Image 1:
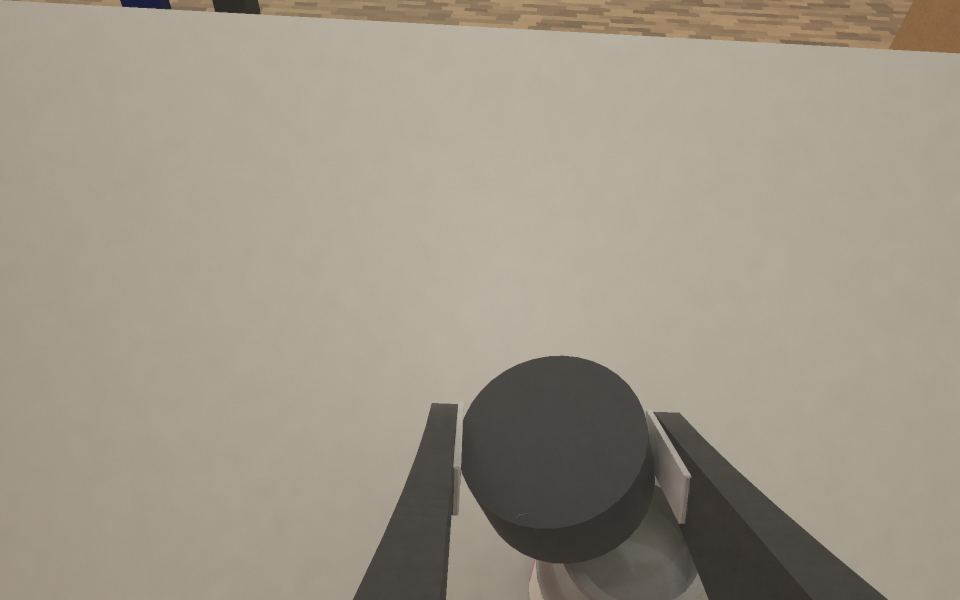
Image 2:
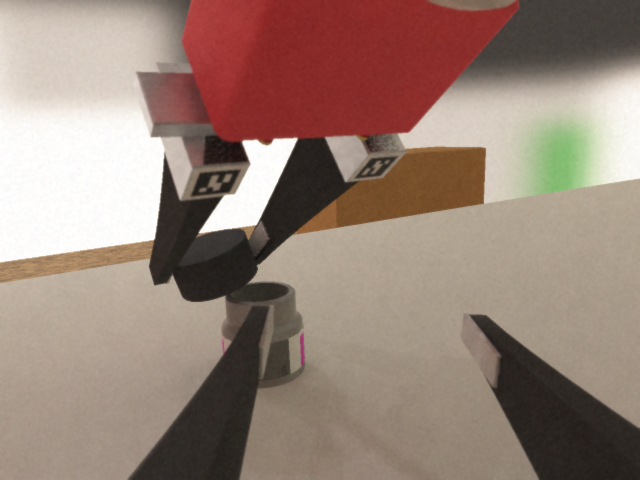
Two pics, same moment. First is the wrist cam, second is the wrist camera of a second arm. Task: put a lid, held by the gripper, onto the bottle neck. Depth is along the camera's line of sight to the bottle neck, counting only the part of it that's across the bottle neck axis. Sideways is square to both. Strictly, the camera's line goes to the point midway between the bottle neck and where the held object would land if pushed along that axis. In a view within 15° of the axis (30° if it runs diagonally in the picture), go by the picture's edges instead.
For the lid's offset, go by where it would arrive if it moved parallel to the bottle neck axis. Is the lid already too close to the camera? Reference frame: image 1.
No
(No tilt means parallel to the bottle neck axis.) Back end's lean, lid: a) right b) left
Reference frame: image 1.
b
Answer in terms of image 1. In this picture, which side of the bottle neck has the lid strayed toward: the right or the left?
It has strayed toward the left.
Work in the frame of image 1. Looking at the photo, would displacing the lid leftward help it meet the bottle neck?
No
